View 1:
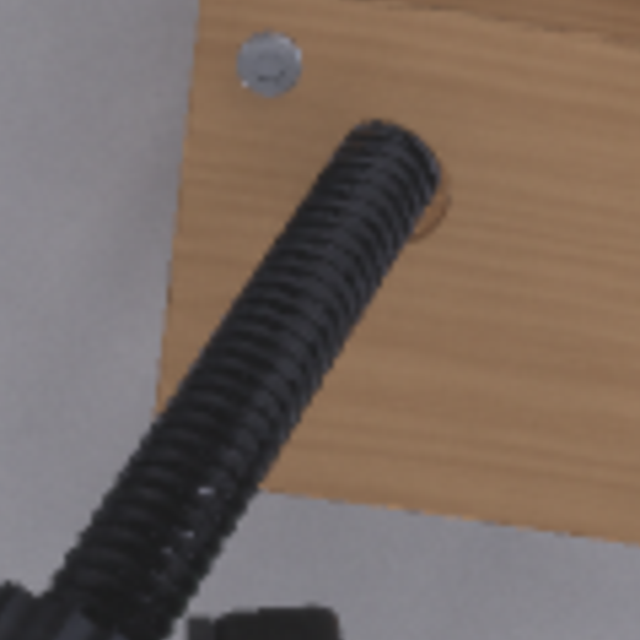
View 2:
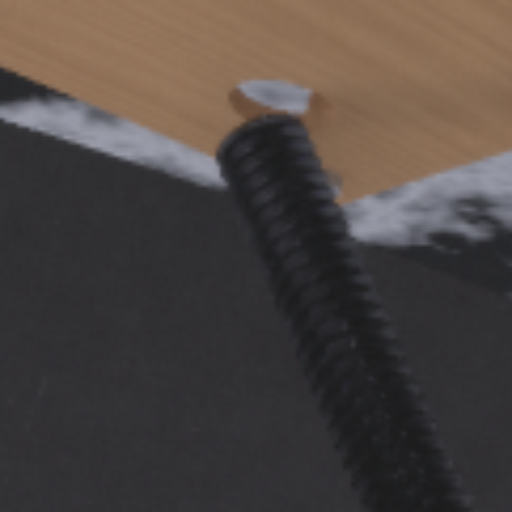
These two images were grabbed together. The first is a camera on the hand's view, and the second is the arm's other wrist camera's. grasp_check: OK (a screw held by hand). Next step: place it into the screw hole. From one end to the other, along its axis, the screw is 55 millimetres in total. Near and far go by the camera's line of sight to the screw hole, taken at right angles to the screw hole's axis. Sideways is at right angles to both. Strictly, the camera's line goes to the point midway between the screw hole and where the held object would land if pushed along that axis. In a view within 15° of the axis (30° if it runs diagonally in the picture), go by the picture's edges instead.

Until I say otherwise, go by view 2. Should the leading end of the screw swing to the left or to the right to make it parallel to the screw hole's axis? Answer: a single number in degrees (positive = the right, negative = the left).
30.7
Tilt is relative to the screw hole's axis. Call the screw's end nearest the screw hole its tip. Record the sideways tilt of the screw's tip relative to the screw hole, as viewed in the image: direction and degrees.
Left, 30.7°
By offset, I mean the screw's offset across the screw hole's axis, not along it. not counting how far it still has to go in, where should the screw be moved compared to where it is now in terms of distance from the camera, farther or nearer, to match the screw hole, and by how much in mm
nearer, 3 mm
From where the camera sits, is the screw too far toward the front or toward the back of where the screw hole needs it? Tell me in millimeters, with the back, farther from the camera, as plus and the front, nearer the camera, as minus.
+3 mm
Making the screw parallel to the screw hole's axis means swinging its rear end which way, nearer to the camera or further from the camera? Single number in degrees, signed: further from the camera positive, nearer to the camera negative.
13.3
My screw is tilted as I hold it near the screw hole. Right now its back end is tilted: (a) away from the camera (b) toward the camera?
b
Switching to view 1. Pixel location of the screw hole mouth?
[390, 191]
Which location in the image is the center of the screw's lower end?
[393, 161]
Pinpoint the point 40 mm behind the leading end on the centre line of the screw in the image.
[134, 570]
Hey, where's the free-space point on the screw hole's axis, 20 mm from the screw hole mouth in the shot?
[401, 290]
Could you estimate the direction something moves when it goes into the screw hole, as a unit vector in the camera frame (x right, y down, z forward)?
[0.08, -0.60, 0.80]
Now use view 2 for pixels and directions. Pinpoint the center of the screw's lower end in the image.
[259, 141]
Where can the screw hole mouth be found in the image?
[282, 107]
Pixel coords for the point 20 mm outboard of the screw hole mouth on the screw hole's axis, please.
[225, 336]
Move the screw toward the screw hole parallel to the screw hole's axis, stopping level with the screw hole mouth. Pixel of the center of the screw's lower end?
[264, 118]
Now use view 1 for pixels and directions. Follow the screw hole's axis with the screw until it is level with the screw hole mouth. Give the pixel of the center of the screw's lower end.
[392, 152]
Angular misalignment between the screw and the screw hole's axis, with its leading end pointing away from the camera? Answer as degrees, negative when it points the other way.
-20.5
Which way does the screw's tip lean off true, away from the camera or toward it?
Toward
